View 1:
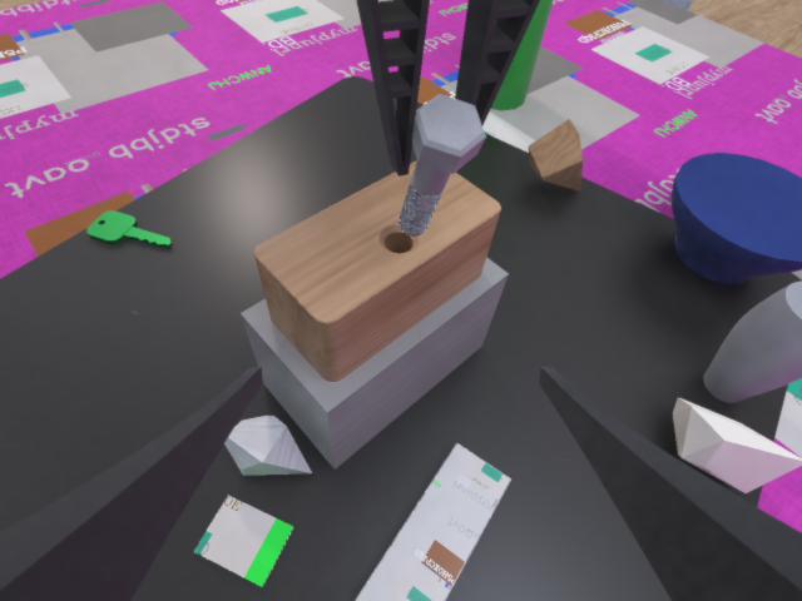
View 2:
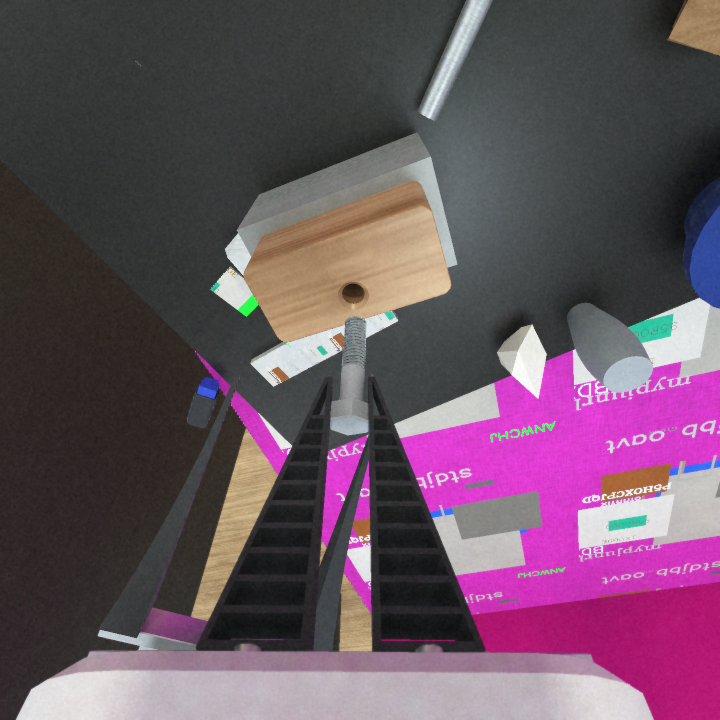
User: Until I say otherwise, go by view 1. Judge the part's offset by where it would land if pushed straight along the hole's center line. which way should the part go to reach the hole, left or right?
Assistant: left
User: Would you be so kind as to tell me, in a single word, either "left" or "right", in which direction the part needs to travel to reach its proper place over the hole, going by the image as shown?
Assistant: left
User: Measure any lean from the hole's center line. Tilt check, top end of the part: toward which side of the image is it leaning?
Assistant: Right
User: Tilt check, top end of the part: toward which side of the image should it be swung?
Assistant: Left
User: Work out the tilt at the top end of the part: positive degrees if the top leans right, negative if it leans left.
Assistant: +6.6°
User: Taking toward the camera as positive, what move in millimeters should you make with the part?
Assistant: -5.2 mm
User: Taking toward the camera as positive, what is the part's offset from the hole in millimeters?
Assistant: 5.2 mm
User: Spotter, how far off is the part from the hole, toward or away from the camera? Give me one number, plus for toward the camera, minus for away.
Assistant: +5.2 mm
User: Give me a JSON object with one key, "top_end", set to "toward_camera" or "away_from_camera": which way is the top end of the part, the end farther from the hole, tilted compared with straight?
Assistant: {"top_end": "toward_camera"}
